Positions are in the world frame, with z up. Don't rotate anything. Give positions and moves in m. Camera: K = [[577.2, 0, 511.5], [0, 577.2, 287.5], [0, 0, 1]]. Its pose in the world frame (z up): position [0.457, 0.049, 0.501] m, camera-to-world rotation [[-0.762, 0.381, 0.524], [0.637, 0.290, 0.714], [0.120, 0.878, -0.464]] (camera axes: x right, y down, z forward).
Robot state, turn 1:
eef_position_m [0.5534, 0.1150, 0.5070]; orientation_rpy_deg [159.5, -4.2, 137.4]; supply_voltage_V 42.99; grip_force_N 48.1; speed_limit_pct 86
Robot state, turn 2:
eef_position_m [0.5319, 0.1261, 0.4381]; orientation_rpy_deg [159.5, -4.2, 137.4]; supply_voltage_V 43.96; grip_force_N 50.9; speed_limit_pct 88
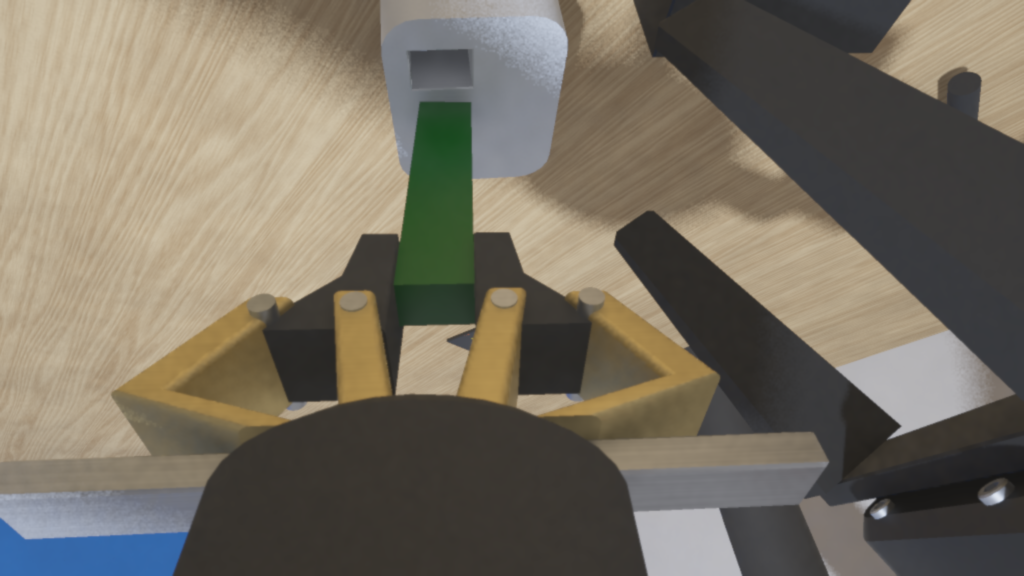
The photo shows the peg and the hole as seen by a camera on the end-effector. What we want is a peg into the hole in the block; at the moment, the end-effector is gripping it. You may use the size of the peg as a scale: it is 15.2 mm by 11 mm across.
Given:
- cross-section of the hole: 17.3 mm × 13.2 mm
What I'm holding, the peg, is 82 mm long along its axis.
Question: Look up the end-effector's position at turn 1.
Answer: [0.5534, 0.1150, 0.5070]

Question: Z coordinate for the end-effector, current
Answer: 0.4381 m

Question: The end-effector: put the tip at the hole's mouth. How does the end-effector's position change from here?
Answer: [-0.0106, -0.0121, -0.0026]
